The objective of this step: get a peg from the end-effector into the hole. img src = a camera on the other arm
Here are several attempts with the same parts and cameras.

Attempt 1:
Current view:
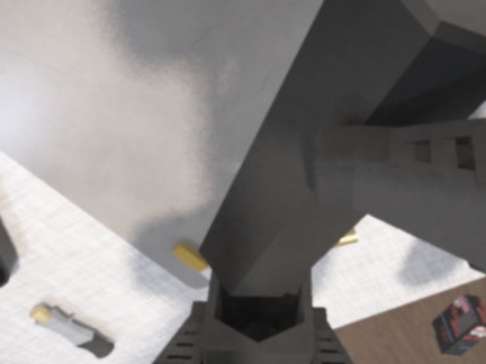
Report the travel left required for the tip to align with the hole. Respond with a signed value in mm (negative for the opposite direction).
-3.4

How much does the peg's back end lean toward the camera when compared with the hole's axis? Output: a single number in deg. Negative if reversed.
11

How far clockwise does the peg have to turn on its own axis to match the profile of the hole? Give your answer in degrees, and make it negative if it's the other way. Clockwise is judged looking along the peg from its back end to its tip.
-17

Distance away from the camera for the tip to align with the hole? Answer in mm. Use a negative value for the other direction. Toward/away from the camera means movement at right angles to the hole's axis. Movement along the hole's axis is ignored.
-0.5

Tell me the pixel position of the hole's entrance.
(260, 298)

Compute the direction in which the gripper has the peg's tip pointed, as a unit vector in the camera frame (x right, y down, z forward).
[-0.39, 0.42, 0.82]

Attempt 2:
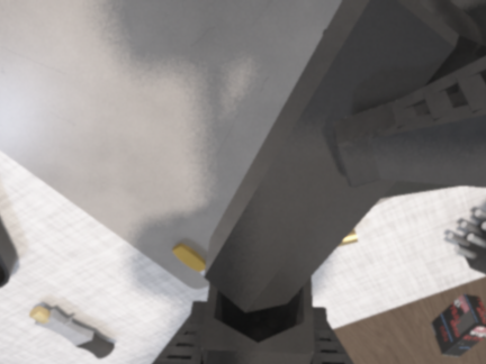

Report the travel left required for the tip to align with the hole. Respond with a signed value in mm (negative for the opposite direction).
-4.0

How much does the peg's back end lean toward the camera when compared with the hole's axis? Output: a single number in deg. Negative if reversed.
-1

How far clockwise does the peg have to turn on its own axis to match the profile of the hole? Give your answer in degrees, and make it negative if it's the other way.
0

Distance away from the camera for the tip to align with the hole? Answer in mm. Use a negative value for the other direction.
-0.5

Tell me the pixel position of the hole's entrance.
(260, 298)

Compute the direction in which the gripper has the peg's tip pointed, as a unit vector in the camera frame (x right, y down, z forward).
[-0.46, 0.58, 0.68]

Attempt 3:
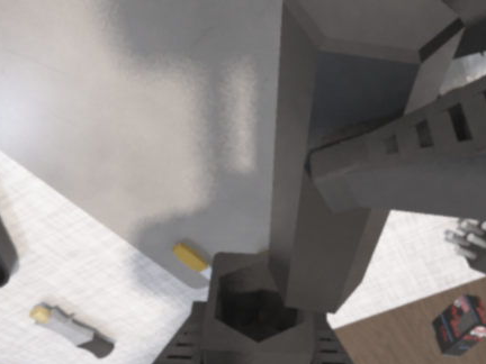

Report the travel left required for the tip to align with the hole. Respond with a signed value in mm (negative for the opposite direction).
14.5

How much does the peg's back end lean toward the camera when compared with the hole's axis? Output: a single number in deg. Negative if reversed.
5

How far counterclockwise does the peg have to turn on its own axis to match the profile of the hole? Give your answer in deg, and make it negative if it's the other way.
-22

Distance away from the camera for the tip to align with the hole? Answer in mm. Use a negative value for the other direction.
-5.9

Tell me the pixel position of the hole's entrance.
(260, 298)

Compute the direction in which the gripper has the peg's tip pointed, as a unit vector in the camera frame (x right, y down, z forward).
[-0.06, 0.55, 0.83]

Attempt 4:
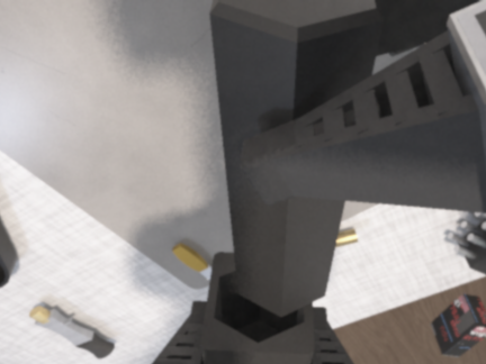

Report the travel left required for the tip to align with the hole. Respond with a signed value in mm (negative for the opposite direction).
5.6

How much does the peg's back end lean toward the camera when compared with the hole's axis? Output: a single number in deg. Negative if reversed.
4

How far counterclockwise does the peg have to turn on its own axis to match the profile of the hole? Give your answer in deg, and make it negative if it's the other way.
0

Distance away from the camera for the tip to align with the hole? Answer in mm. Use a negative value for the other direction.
-2.9

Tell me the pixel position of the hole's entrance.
(260, 298)

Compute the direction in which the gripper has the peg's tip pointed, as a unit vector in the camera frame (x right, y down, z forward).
[-0.03, 0.57, 0.82]

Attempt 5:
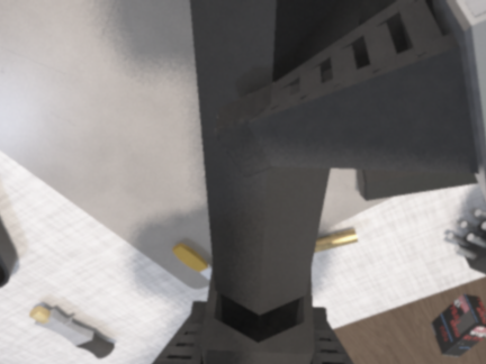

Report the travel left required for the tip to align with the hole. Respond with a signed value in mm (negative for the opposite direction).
0.0

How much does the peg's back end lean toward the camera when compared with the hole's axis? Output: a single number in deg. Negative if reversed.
0

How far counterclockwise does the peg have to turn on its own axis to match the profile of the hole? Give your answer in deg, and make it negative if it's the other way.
0

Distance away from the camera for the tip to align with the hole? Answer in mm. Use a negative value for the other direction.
0.0

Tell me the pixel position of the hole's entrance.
(260, 298)

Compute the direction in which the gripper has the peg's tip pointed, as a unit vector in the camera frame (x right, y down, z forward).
[-0.07, 0.63, 0.78]

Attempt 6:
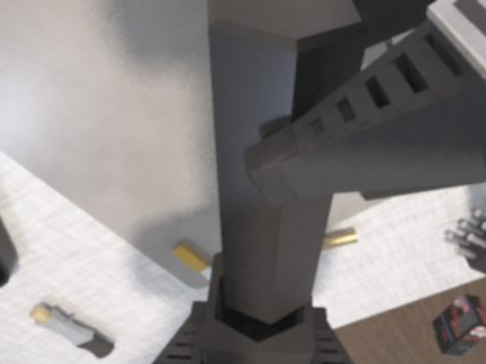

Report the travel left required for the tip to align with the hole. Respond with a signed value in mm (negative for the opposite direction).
1.3

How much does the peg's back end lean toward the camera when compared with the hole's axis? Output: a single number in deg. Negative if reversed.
1

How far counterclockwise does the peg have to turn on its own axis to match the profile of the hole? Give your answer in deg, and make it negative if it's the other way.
-7

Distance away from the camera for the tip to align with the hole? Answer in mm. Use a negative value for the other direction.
-1.9

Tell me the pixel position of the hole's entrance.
(260, 298)

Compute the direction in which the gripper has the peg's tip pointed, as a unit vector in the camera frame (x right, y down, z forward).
[-0.07, 0.61, 0.79]

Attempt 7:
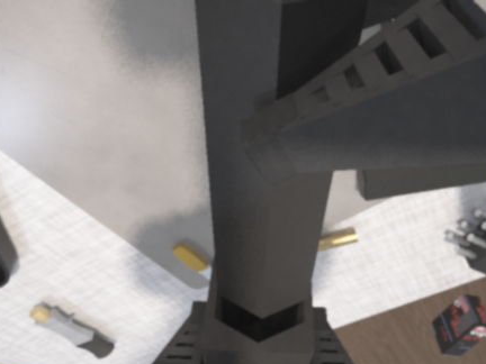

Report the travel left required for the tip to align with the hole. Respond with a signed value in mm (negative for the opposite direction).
0.7

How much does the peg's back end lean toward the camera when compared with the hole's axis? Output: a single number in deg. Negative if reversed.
0

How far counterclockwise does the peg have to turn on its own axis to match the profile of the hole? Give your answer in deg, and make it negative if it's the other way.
0

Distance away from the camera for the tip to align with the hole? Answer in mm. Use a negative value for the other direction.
0.2

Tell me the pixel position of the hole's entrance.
(260, 298)

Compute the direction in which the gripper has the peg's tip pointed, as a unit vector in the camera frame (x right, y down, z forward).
[-0.07, 0.63, 0.78]

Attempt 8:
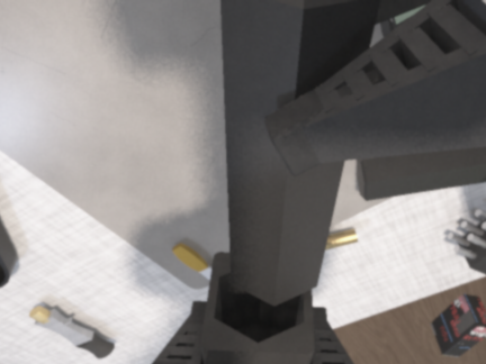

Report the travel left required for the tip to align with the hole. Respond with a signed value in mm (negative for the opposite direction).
3.3

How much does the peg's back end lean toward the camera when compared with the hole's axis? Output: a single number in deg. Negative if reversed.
0

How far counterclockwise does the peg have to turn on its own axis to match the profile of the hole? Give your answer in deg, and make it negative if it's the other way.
-1

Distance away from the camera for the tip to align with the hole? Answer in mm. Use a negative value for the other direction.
-5.4

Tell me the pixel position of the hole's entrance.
(260, 298)

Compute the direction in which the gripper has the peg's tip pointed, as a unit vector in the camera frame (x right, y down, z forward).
[-0.07, 0.63, 0.78]
